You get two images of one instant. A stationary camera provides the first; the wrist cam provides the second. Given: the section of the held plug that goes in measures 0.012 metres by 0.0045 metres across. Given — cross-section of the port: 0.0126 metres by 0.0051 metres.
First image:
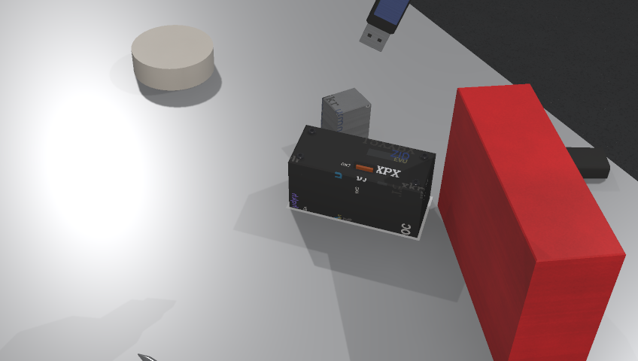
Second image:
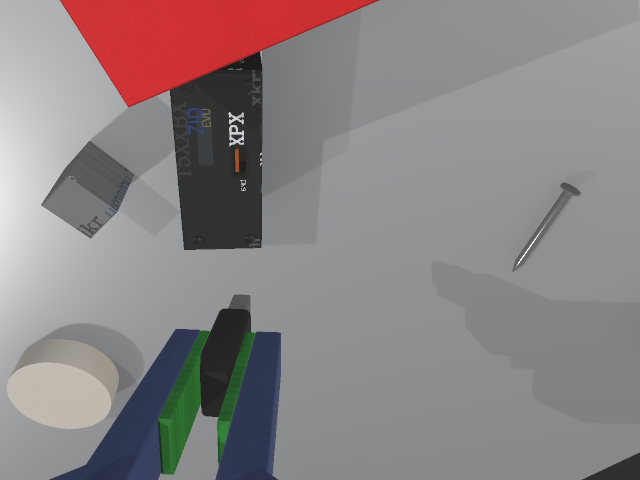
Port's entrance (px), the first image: (364,167)
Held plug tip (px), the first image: (370,44)
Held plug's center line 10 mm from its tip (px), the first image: (379,28)
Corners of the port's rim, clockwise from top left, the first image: (354,161), (376,166), (374,172), (352,167)
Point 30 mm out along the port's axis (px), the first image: (366,127)
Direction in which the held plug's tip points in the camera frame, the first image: [-0.34, 0.68, 0.64]
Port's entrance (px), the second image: (239,161)
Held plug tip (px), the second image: (242,314)
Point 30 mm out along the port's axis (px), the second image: (241,204)
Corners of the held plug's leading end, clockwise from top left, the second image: (233,294), (250,294), (250,335), (234,334)
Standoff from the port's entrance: 84.4 mm
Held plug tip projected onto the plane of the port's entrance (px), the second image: (237,163)
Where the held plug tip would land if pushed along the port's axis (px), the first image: (363,166)

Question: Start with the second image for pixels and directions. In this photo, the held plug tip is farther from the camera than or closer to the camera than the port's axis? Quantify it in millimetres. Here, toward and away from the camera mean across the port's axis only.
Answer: 0.5 mm farther

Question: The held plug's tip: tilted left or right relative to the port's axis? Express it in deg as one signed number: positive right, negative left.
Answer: 9

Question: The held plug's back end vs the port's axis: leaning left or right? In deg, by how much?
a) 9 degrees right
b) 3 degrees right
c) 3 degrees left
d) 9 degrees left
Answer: d

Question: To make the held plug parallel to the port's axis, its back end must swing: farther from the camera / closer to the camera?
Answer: Farther

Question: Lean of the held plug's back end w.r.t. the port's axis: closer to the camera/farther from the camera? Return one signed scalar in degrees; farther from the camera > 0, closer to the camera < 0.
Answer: -19
